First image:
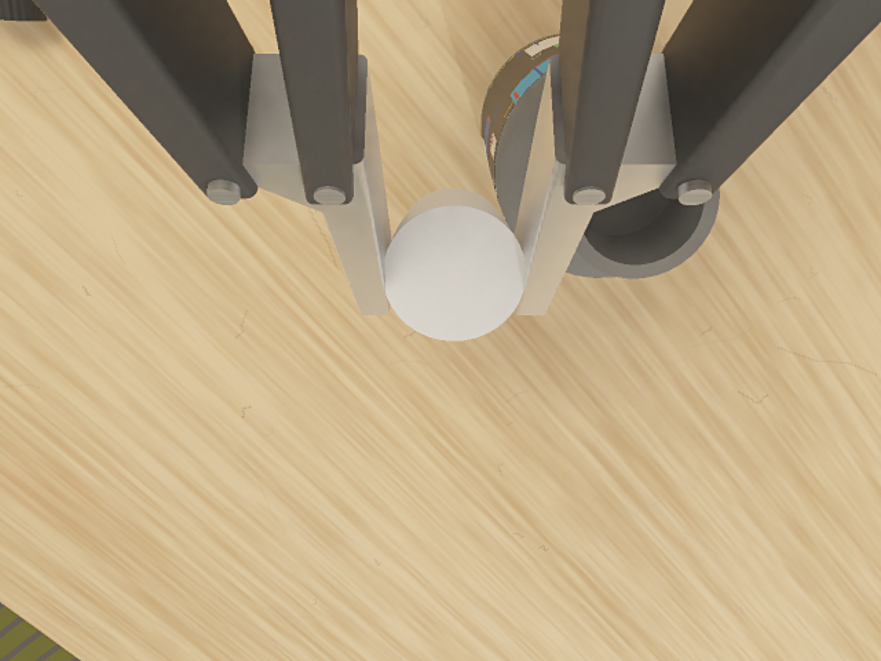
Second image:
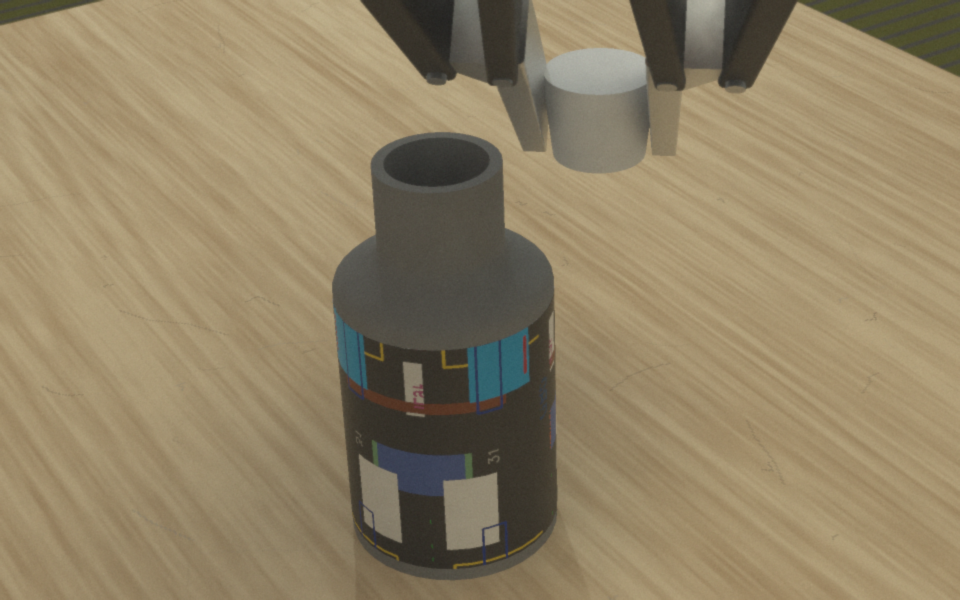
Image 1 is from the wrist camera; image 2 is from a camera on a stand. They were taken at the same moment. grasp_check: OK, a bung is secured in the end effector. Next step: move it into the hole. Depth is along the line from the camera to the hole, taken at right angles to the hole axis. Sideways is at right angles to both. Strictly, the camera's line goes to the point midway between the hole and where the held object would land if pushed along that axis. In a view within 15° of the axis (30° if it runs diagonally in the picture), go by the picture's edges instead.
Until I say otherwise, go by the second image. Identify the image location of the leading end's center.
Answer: (599, 151)
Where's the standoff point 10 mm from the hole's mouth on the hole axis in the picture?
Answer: (434, 125)
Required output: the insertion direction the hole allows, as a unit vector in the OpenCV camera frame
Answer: [0.03, 0.85, 0.53]
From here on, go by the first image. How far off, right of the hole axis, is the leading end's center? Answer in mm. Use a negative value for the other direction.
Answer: -39.9
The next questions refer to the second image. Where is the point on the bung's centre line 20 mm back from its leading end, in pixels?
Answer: (599, 79)
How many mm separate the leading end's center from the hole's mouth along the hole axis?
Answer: 0.2 mm
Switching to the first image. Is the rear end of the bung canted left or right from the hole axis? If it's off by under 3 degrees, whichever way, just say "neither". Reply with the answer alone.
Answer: neither
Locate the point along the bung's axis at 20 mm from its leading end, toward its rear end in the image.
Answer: (454, 271)
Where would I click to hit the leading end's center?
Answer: (452, 241)
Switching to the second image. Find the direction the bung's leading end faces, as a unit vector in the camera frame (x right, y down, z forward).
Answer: [0.03, 0.85, 0.53]
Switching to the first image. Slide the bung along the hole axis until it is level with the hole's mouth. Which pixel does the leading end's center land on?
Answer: (452, 241)
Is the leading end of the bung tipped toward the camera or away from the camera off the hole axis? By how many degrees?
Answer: 0 degrees
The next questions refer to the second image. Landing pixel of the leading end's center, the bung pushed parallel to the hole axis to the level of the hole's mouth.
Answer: (599, 152)
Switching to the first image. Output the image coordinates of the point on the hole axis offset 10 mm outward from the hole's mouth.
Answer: (652, 218)
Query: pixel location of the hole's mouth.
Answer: (641, 205)
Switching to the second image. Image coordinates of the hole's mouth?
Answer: (436, 161)
